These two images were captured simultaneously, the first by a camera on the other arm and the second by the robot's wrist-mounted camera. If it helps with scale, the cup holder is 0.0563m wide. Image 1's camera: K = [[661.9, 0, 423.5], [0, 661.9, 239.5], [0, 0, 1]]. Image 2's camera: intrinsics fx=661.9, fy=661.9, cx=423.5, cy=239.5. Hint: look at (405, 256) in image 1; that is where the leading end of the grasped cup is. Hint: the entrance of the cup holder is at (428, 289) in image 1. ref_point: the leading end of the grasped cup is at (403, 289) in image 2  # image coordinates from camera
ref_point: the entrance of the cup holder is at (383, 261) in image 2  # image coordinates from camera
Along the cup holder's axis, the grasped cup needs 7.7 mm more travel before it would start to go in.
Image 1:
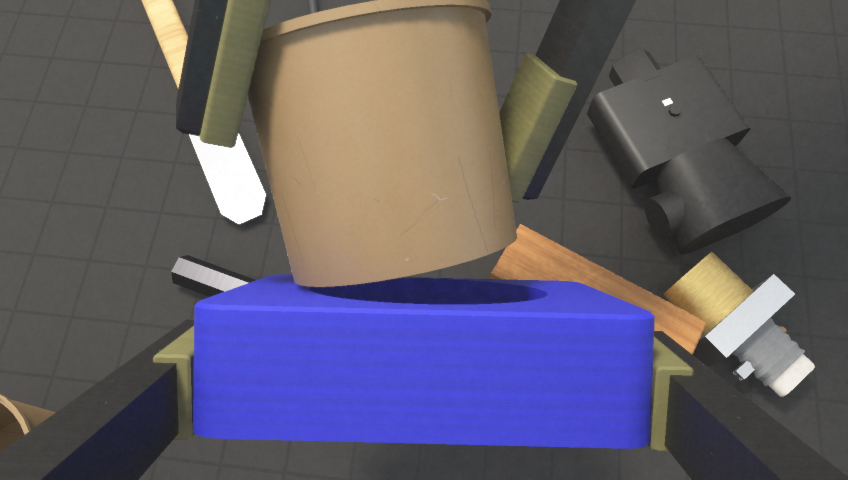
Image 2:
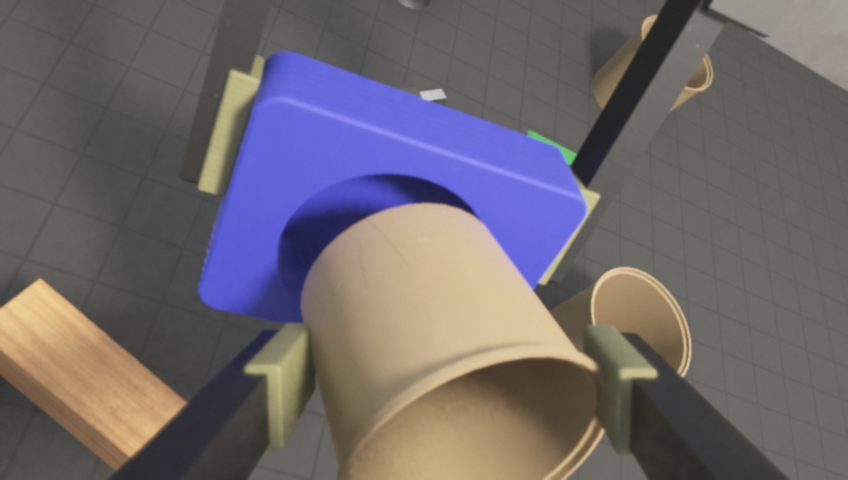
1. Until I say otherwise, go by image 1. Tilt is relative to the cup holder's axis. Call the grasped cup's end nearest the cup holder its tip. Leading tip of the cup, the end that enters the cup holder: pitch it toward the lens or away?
Toward the lens

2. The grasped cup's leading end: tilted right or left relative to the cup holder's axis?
right

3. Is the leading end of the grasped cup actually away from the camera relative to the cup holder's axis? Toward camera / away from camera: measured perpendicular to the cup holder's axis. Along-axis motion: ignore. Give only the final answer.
yes

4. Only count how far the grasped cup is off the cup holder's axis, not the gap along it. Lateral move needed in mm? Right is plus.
6 mm
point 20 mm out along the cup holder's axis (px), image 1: (430, 205)
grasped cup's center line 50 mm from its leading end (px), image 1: (364, 45)
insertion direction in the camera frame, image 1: [-0.02, 1.00, 0.03]
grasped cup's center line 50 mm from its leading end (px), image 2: (477, 446)
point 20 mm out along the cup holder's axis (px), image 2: (388, 315)
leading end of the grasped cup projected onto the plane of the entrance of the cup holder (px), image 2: (401, 269)
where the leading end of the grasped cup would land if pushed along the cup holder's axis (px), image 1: (405, 288)
